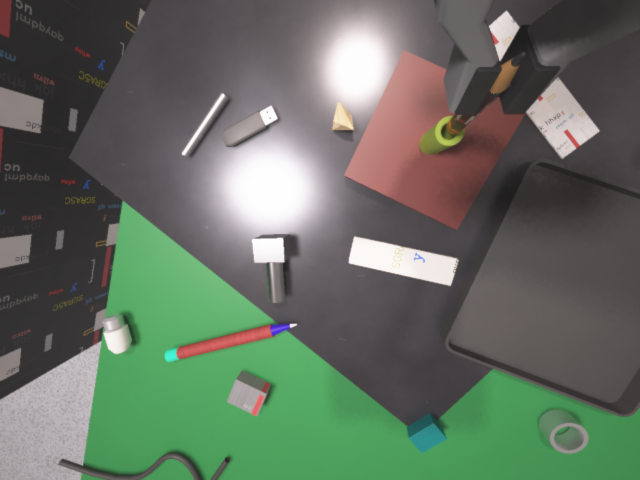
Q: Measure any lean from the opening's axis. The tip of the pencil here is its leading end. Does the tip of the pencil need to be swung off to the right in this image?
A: No.

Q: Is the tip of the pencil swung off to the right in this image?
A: Yes.

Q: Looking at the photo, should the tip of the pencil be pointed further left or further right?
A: It should be pointed further left.

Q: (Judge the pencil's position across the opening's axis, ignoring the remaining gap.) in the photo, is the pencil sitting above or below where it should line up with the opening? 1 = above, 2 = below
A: 1
